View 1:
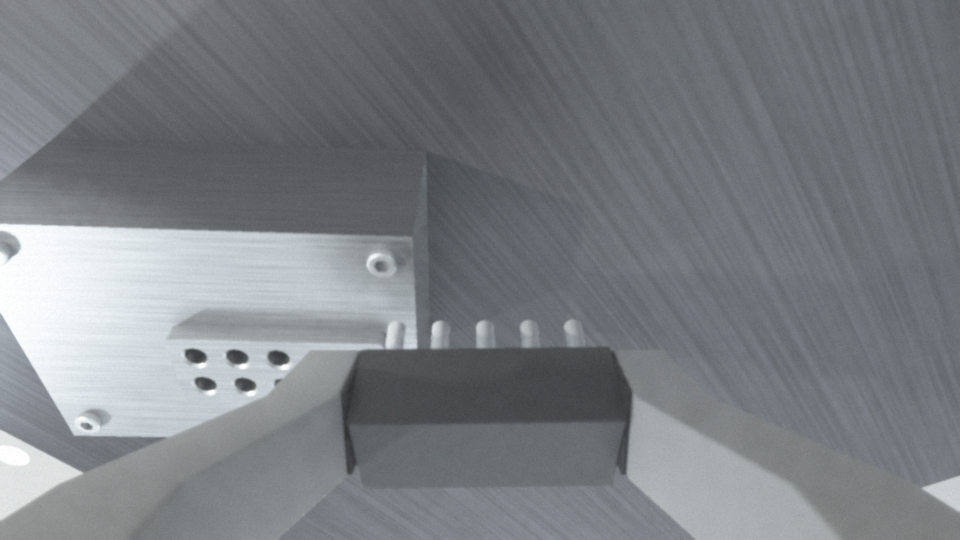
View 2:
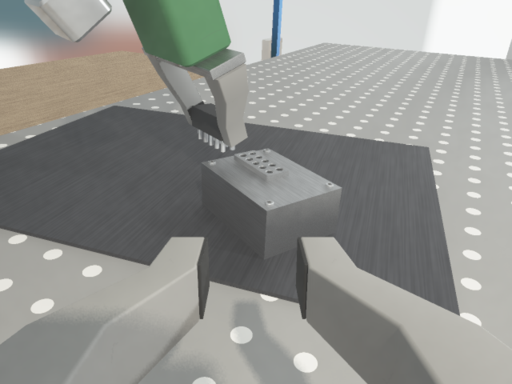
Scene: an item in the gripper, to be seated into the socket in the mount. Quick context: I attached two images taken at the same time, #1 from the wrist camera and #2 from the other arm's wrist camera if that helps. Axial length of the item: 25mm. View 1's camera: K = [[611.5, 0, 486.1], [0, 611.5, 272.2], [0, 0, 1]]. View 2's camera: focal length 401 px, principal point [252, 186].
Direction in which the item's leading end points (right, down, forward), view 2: [-0.04, 0.90, 0.43]
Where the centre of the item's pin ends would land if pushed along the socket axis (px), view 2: [215, 146]

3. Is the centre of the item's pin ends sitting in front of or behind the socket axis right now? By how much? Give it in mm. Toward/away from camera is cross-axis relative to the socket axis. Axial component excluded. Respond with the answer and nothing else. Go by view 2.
27 mm behind

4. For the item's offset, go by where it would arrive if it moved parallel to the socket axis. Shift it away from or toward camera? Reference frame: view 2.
Toward
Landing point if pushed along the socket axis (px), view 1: [485, 333]
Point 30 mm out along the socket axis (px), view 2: [262, 119]
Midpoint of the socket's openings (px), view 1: [281, 374]
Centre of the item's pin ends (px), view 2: [215, 143]

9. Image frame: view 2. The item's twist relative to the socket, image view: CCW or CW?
CCW

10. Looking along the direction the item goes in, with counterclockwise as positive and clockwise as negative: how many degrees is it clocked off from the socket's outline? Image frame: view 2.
2.4°
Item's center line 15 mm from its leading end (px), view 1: [486, 406]
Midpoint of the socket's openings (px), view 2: [260, 162]
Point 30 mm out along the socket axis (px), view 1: [233, 512]
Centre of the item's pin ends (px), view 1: [485, 342]

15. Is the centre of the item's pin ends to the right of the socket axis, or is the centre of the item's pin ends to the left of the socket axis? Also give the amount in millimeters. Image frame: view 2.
32 mm left

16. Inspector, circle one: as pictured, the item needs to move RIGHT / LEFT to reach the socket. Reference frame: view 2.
Right
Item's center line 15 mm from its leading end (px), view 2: [215, 124]
